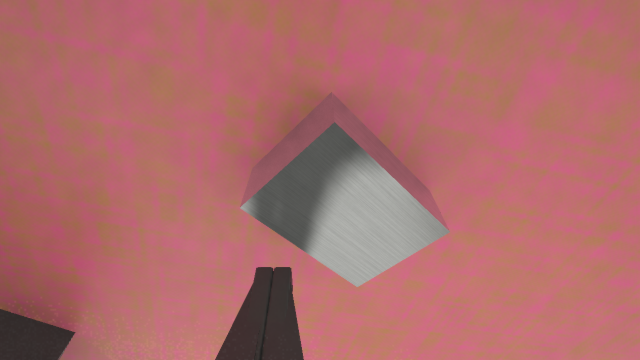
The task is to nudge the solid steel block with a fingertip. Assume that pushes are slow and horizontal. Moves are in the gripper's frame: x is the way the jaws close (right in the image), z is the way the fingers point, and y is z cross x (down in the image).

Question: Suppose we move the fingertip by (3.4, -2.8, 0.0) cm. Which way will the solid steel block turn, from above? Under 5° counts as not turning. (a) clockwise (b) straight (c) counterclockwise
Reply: c

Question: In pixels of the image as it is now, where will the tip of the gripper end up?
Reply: (382, 214)
